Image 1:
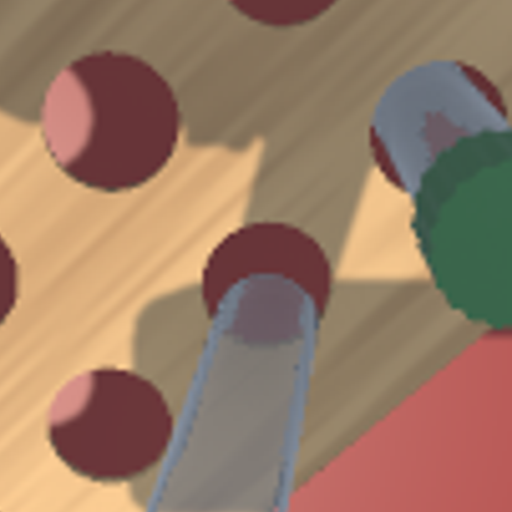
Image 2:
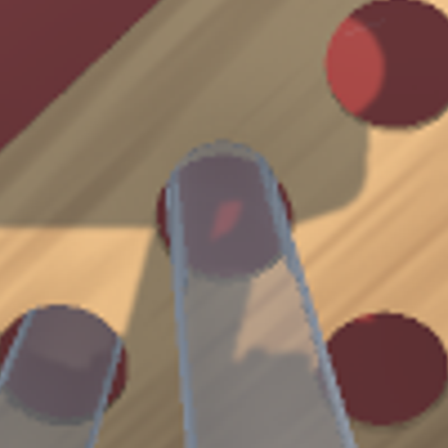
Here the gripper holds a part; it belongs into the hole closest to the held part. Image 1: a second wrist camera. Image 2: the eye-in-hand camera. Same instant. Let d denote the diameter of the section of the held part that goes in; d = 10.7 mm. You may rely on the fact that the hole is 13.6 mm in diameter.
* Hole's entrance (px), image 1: (266, 286)
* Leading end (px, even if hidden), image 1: (267, 320)
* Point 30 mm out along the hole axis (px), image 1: (283, 393)
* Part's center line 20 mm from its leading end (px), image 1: (249, 392)
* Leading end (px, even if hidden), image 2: (221, 190)
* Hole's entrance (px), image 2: (224, 220)
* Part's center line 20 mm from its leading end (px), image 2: (238, 281)
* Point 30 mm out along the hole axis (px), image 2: (198, 380)
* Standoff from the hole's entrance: 1 mm
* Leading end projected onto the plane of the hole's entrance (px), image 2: (221, 187)
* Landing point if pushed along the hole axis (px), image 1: (267, 318)
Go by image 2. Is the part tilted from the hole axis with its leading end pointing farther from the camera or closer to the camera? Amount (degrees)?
1.8° farther
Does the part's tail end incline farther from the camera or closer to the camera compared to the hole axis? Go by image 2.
Closer
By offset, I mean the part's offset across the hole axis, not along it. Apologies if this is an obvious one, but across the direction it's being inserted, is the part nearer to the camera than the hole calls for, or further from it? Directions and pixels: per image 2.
nearer
